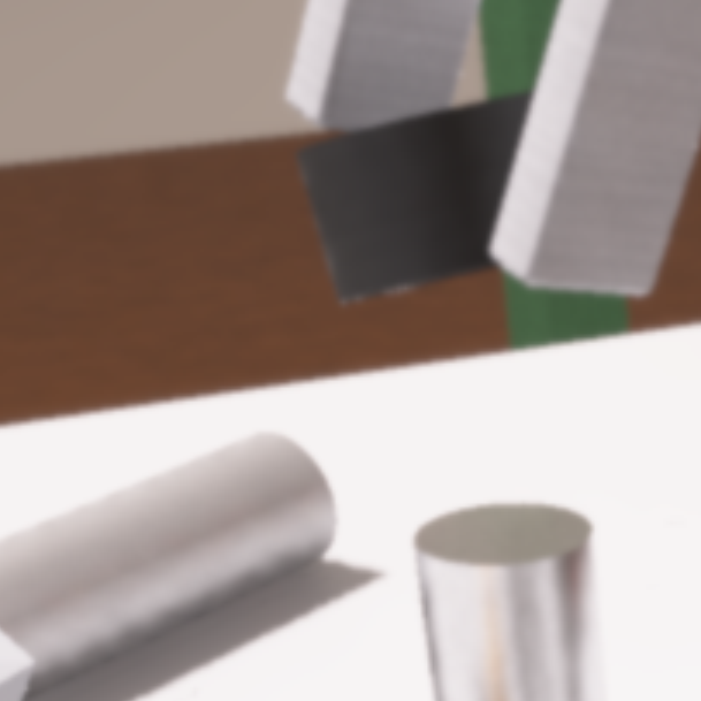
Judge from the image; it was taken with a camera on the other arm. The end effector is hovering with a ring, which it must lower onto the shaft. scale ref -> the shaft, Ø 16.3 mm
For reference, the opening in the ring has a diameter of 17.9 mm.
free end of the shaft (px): (503, 532)
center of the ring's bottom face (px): (486, 269)
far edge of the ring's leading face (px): (492, 268)
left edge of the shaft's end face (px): (412, 539)
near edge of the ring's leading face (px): (479, 269)
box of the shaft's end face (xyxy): [412, 501, 593, 566]
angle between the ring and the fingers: 36°
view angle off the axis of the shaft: 70°
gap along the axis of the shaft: 23.7 mm
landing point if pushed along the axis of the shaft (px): (512, 530)
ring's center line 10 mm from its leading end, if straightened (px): (474, 150)
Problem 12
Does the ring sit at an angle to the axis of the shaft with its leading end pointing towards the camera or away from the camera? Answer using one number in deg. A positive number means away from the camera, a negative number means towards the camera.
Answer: -15
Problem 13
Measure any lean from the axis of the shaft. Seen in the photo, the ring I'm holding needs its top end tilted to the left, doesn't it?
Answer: No
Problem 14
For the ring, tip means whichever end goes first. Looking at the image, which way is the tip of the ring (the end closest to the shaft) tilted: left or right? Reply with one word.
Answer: right
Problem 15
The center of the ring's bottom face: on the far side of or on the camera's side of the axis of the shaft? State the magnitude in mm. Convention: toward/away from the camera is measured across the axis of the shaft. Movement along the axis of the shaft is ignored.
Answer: 0.5 mm to the far side
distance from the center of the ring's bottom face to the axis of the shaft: 1.0 mm
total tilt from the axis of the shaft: 18°
